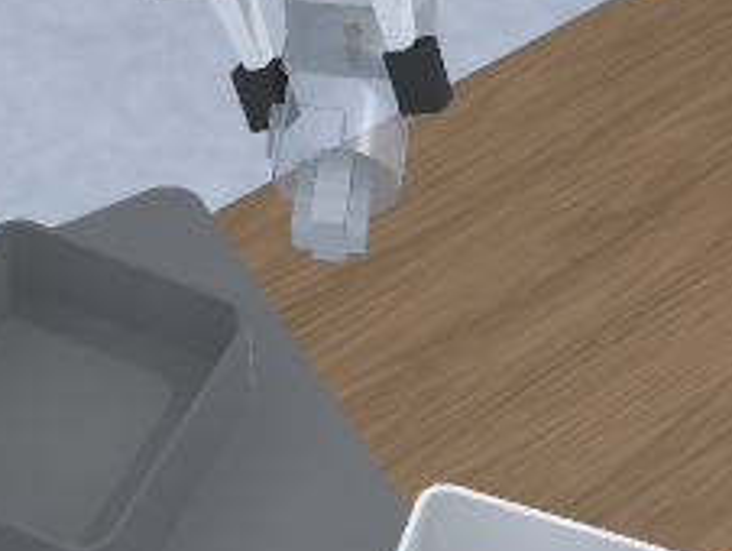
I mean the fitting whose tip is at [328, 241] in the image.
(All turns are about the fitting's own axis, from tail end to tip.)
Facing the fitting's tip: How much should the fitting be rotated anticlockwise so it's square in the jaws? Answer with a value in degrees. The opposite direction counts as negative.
26
